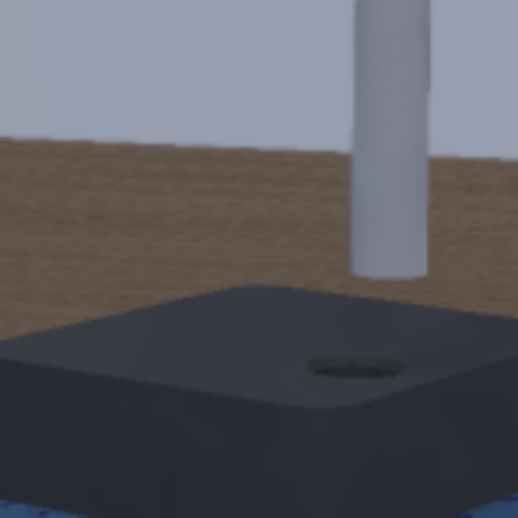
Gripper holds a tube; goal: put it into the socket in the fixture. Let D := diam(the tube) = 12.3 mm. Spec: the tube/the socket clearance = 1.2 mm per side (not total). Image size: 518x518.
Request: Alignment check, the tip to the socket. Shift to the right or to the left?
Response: Left
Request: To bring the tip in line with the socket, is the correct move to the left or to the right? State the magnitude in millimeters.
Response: 5.2 mm left
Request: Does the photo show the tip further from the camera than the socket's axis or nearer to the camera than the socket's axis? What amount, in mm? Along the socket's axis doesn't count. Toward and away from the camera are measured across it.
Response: Hard to tell from this view: somewhere between 8.0 mm nearer and 4.0 mm further. I'd look again from closer, or from another side.
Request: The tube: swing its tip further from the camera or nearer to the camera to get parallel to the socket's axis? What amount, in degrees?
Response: 0°
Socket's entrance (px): (355, 367)
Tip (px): (388, 272)
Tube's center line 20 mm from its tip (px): (390, 149)
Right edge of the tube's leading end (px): (426, 273)
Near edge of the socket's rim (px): (354, 376)
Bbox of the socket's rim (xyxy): [310, 358, 399, 376]
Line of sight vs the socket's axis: 78°
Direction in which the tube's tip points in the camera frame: [-0.01, 1.00, 0.08]
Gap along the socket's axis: 15.8 mm
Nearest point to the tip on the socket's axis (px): (356, 270)
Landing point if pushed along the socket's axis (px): (386, 368)
